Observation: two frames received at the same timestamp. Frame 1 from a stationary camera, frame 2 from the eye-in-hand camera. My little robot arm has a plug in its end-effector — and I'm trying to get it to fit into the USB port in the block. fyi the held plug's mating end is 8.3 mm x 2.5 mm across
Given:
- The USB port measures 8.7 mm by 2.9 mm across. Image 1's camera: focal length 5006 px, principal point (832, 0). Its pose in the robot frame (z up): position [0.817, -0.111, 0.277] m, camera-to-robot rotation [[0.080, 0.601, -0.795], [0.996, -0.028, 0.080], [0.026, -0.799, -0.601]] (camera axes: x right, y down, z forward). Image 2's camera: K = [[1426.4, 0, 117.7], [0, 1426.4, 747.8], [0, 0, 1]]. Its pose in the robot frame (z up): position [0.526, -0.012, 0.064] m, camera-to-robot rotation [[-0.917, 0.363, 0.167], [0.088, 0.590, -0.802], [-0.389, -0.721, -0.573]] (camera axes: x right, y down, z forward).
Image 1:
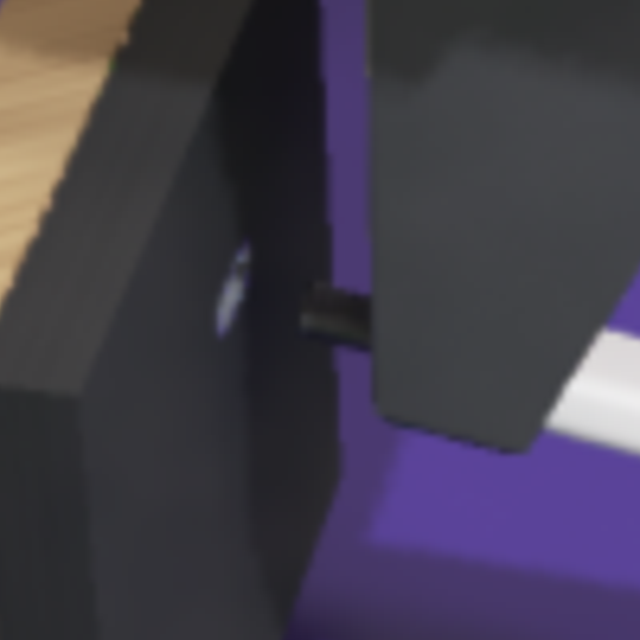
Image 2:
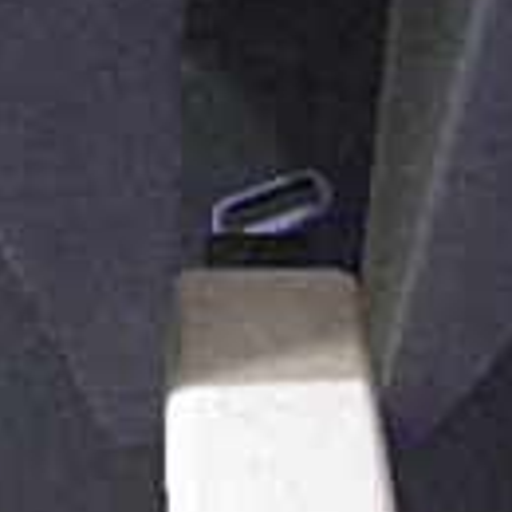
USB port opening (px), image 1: (234, 286)
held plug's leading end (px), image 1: (303, 307)
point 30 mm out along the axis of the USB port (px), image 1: (613, 336)
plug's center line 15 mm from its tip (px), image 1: (490, 357)
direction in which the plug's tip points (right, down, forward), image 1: [-0.96, -0.26, -0.05]
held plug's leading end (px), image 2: (257, 244)
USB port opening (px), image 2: (270, 207)
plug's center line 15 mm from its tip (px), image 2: (267, 367)
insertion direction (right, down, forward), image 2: [0.14, -0.66, 0.74]
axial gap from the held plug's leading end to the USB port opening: 5.7 mm
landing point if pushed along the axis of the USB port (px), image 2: (262, 216)
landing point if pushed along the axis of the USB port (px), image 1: (231, 297)
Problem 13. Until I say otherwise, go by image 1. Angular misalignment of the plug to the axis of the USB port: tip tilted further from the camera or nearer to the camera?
nearer
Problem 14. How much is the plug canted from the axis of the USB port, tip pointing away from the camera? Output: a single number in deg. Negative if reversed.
-10
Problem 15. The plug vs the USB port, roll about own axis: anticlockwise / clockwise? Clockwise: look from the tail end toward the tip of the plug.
clockwise
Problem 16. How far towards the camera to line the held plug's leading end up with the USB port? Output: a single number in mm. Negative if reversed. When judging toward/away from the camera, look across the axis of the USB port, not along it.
-0.4
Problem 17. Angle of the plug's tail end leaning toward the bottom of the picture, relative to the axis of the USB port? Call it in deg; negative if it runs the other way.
7
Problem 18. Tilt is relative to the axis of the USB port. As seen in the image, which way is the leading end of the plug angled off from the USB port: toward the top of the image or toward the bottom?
top
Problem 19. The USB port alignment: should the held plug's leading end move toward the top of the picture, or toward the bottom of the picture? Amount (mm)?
0.9 mm up
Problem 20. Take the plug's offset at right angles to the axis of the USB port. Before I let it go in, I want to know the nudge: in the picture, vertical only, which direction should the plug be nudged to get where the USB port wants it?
Up
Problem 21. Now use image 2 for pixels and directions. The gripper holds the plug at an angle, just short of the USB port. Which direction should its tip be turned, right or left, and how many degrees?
Right, 8 degrees
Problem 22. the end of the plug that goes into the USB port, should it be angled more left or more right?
right
